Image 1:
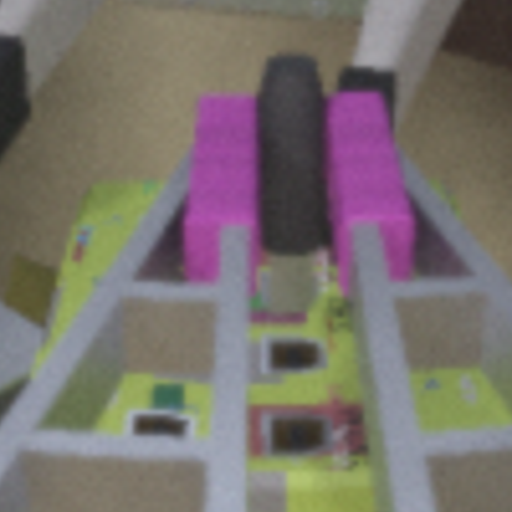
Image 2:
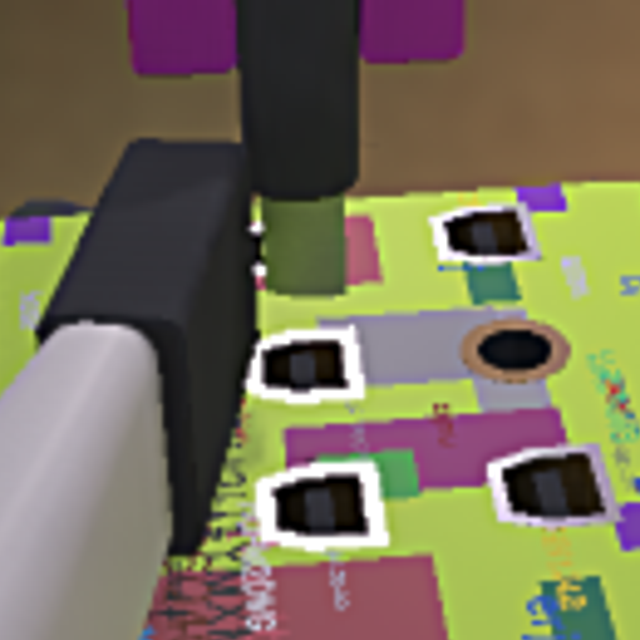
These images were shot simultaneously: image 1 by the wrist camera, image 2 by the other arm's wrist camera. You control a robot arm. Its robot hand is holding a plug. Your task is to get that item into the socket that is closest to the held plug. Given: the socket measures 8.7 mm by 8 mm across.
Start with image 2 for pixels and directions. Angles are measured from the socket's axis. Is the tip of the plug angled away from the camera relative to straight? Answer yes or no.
yes
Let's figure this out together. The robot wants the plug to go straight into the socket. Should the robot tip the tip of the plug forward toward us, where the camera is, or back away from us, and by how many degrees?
Forward toward us, 4 degrees.
